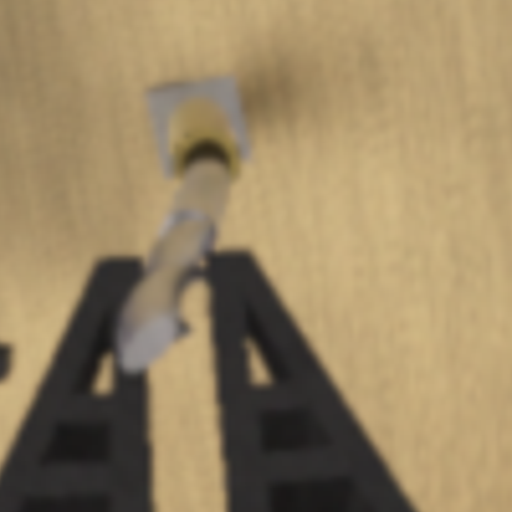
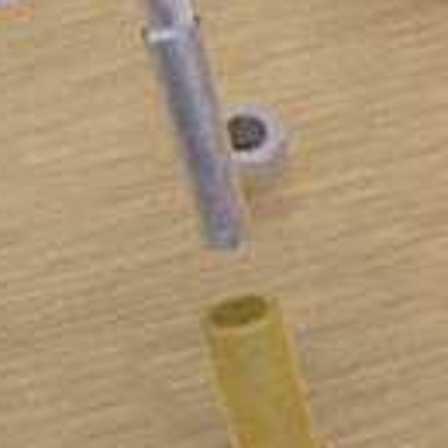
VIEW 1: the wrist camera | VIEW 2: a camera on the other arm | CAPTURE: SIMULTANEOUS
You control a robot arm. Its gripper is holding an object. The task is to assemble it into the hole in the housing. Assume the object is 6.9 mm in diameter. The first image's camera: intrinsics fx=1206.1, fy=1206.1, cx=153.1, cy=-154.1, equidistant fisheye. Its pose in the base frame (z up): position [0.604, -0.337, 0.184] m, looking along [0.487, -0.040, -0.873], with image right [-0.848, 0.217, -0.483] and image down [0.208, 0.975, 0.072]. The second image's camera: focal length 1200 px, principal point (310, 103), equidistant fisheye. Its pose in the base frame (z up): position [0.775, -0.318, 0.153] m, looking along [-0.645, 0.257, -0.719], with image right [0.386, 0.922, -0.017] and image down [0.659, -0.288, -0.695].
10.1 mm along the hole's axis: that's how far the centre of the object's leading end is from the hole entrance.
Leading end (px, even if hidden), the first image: (207, 182)
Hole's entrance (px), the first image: (206, 163)
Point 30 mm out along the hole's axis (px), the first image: (217, 214)
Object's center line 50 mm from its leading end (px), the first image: (167, 295)
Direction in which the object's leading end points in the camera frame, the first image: [0.13, 0.04, 0.99]
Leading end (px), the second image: (225, 239)
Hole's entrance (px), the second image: (239, 311)
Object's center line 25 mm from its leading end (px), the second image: (177, 53)
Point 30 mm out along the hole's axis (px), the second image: (181, 86)
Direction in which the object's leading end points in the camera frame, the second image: [0.19, 0.89, 0.42]
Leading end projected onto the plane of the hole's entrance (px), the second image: (244, 311)
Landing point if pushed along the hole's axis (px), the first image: (204, 166)
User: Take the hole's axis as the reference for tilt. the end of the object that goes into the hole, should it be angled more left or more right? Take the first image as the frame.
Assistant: left
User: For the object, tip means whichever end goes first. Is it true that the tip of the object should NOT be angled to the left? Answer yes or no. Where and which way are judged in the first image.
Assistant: no
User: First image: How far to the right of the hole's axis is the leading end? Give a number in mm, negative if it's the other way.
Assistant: -0.3
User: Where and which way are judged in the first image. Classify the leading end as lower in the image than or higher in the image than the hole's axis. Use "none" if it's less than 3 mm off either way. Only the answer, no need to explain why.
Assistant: none
